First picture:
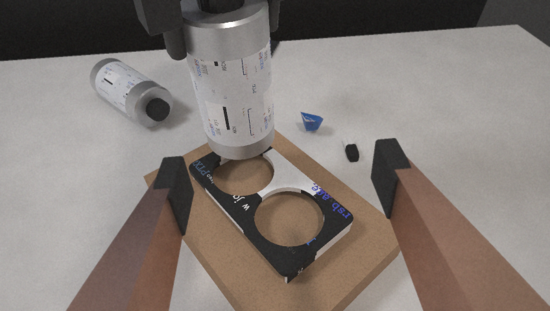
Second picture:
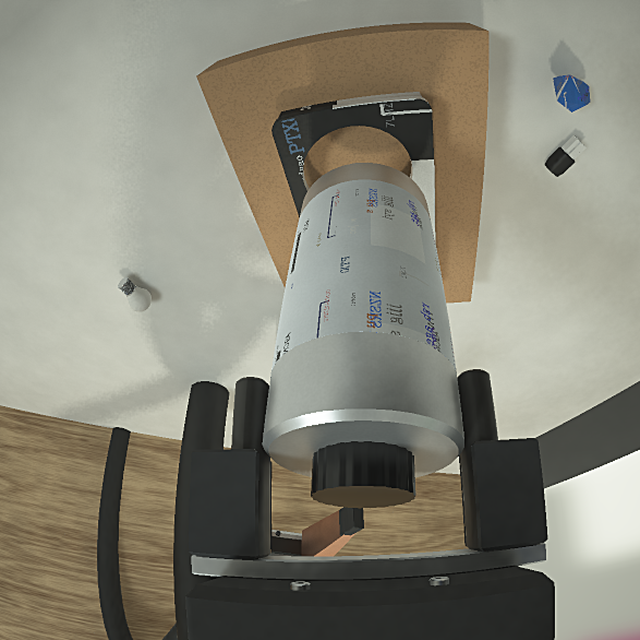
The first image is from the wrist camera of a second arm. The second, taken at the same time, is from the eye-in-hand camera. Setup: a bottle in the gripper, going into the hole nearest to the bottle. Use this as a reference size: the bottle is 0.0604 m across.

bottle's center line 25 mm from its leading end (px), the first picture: (238, 115)
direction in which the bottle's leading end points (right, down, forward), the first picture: [0.04, 0.68, 0.73]
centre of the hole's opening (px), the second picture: (357, 174)
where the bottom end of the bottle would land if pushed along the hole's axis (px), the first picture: (245, 169)
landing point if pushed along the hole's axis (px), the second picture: (362, 172)
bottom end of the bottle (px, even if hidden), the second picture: (364, 214)

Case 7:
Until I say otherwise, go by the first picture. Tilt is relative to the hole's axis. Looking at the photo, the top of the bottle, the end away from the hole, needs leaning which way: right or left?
right

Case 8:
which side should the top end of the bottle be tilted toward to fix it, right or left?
right

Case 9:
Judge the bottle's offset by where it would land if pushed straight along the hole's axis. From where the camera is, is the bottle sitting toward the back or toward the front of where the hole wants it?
back

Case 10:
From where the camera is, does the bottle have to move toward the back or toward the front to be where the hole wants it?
front
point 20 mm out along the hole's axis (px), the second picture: (358, 191)
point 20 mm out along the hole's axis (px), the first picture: (241, 156)
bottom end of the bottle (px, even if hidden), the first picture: (241, 136)
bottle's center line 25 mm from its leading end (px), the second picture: (364, 246)
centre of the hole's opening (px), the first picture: (243, 170)

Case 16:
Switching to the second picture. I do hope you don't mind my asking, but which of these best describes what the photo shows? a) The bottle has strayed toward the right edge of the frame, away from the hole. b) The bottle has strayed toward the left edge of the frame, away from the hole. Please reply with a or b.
a

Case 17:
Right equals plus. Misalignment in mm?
2.7 mm
